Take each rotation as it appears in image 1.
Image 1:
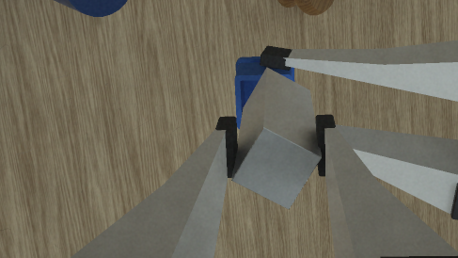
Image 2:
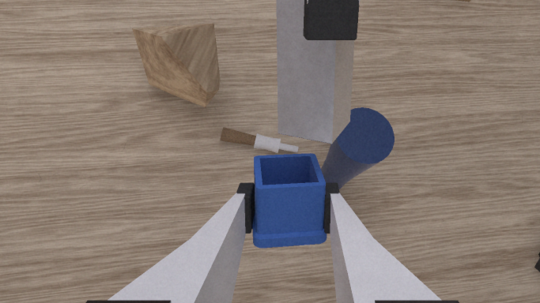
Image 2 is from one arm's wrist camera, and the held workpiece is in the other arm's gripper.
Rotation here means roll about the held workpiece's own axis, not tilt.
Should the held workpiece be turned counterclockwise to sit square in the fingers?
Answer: yes

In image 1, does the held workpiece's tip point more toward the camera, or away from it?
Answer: away
